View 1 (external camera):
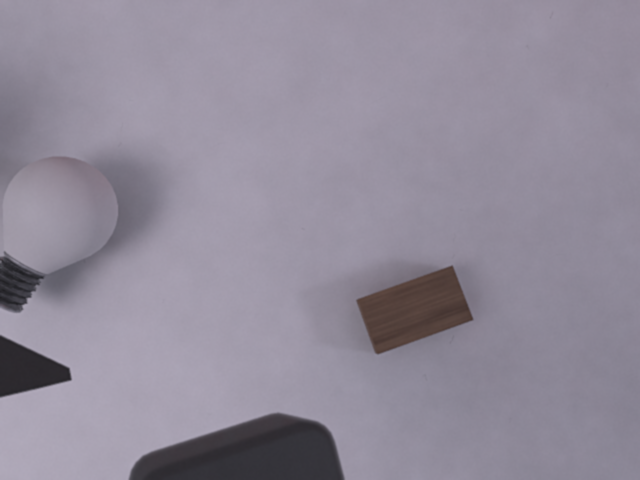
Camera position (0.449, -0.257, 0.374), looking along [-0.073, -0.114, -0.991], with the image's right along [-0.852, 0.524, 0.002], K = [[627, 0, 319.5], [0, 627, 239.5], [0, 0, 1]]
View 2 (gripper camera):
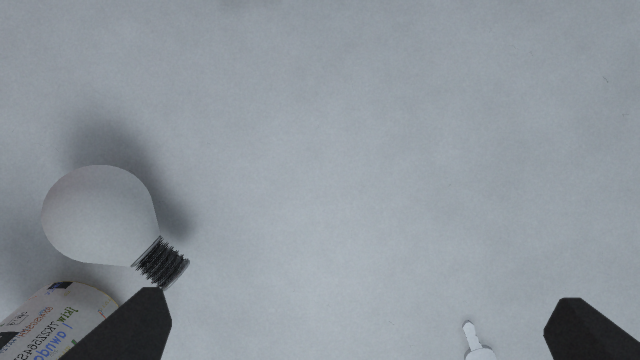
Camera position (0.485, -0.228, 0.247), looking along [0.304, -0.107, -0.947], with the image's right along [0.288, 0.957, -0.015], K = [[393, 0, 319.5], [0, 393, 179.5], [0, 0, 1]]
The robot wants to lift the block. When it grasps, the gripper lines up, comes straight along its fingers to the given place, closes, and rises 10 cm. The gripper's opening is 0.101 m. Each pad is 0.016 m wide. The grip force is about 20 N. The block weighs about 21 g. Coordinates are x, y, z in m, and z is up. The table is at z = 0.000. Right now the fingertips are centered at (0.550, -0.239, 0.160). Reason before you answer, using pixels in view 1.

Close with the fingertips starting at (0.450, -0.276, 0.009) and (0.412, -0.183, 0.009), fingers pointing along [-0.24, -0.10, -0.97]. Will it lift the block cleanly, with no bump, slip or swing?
Open fingertips: (299, 299) and (443, 403)
Their height above the table: 0.009 m
Way in: clear.
The fingers overlap it by 0.010 m from their tips.
They only catch its edge, so the first finger pushes it aside.
Answer: No
